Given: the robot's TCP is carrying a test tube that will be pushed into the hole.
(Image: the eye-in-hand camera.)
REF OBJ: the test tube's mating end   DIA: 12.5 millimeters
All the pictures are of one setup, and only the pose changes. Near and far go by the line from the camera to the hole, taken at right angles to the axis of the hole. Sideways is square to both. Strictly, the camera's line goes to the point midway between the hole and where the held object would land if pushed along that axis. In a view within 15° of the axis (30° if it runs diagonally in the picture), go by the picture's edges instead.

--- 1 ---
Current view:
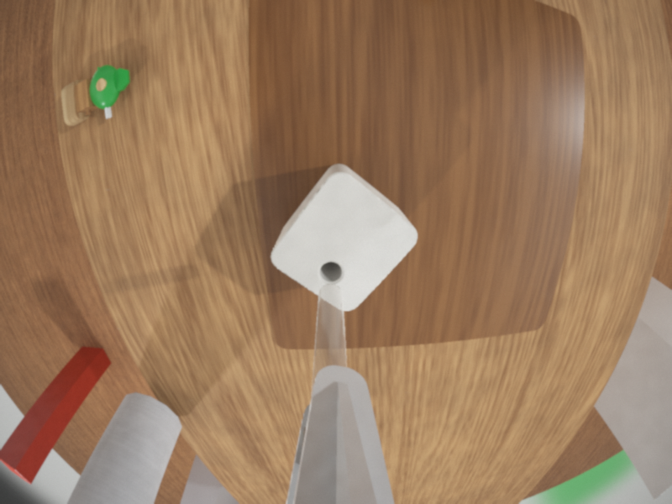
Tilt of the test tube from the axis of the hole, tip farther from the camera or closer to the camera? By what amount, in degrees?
0°

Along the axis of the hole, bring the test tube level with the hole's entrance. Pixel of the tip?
(330, 273)

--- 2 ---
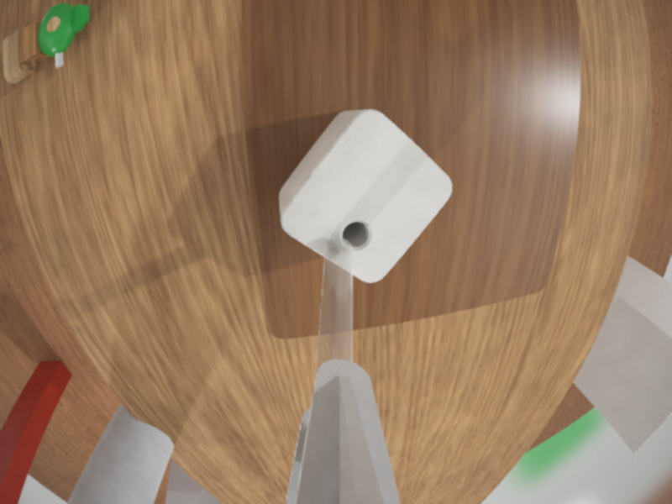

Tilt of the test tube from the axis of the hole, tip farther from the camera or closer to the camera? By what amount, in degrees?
10° closer

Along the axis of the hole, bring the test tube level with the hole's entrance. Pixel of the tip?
(337, 244)

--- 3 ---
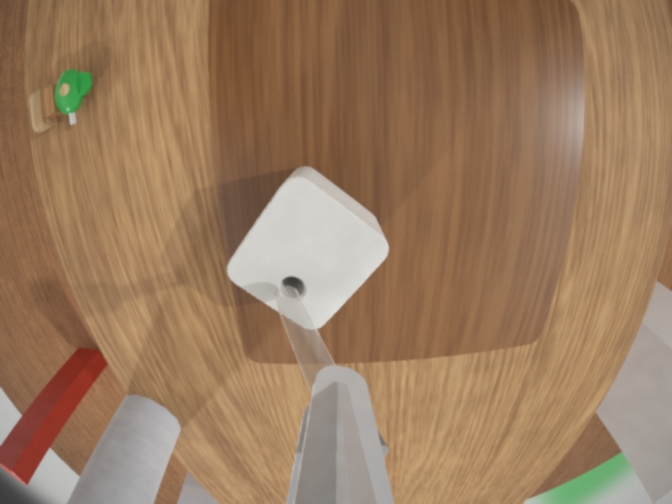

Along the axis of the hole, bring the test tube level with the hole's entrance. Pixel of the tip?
(287, 287)

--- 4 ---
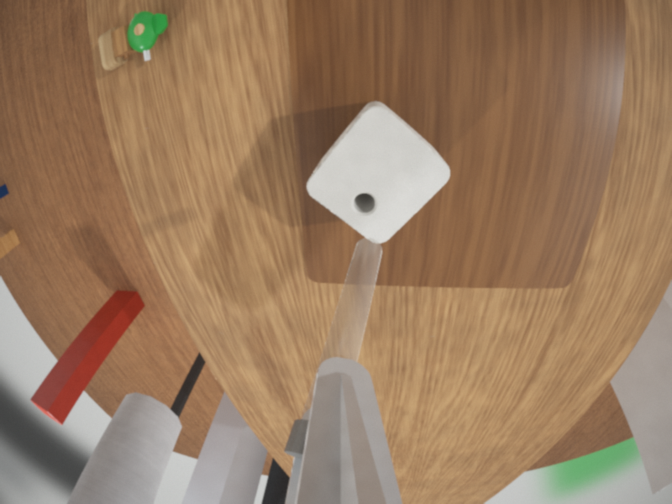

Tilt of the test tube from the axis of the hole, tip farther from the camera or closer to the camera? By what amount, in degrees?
11° closer

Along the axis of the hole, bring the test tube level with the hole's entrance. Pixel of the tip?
(371, 205)

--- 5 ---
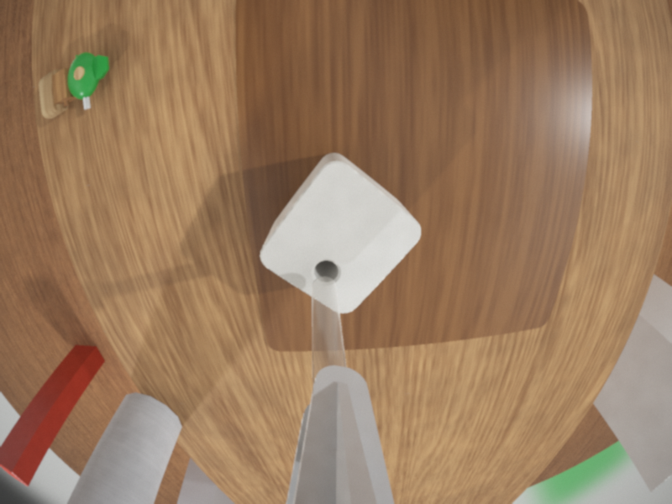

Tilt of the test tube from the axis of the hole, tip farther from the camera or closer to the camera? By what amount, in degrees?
2° closer

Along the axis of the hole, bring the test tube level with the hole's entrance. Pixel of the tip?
(323, 276)

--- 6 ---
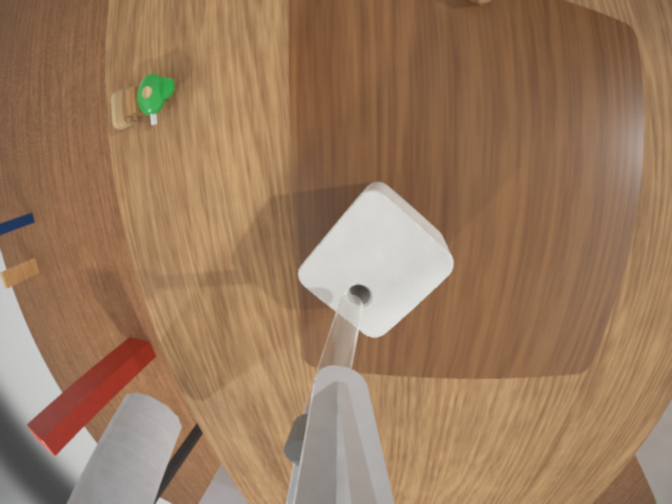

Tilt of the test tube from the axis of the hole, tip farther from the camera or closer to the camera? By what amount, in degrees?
2° farther

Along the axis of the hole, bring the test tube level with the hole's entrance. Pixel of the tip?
(354, 294)

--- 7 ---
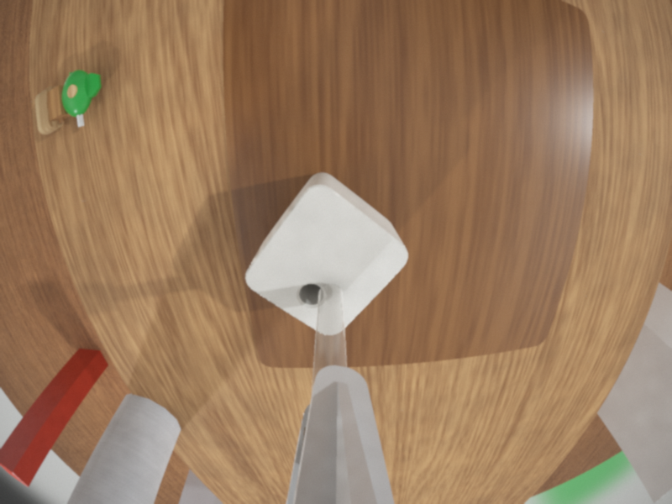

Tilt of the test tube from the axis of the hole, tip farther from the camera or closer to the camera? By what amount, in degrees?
0°

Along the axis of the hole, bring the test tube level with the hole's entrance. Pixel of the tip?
(330, 290)

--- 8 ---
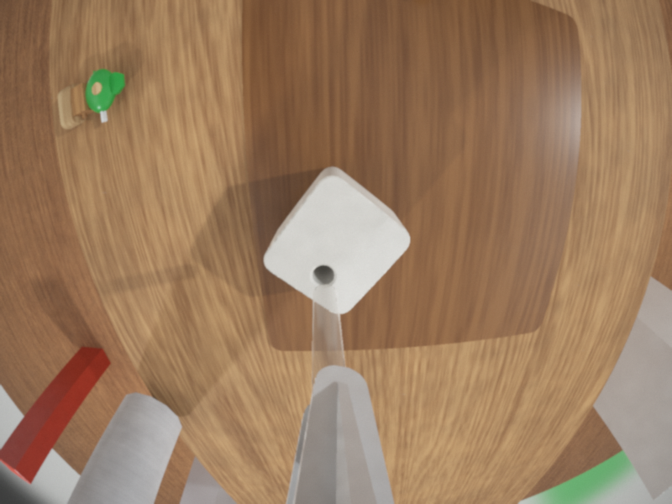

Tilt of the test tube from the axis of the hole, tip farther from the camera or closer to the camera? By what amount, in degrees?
0°

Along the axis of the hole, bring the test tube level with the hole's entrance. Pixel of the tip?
(326, 273)
